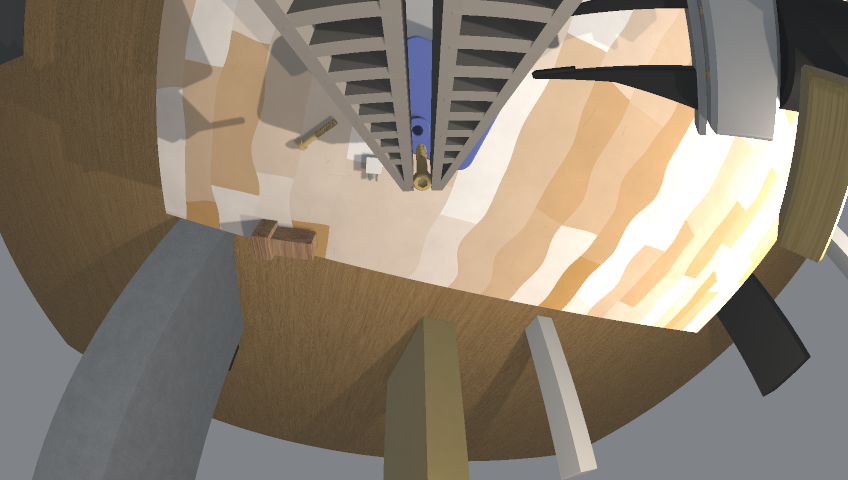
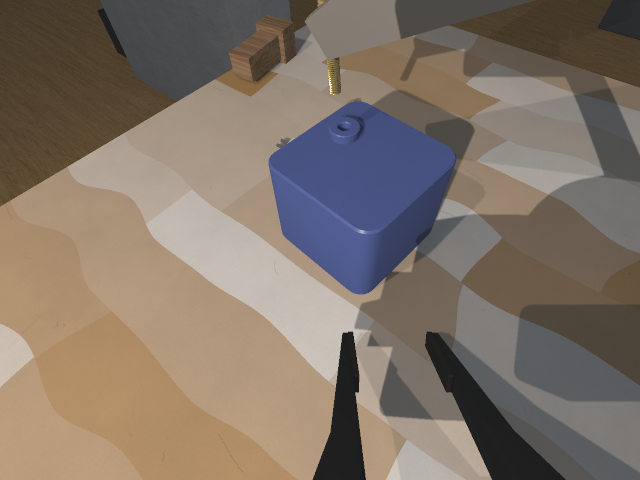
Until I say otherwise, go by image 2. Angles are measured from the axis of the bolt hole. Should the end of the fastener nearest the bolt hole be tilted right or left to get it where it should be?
left
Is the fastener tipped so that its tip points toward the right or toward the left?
Its tip points toward the right.
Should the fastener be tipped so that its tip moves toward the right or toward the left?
Its tip should move toward the left.
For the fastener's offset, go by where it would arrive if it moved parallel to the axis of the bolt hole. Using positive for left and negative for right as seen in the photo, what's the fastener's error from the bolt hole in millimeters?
+4 mm
